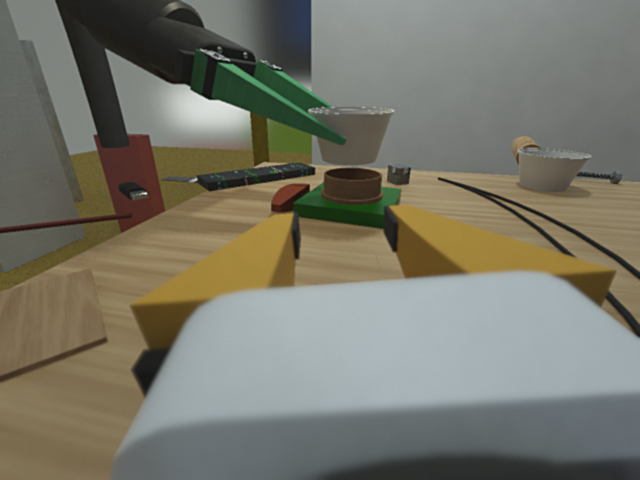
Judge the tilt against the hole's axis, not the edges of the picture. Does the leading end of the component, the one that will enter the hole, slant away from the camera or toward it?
away
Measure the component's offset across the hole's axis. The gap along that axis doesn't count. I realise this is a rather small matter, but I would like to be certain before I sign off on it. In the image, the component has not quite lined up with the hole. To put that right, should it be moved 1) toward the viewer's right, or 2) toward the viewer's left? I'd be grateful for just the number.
1
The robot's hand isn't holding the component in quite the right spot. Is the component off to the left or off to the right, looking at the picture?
It's off to the left.
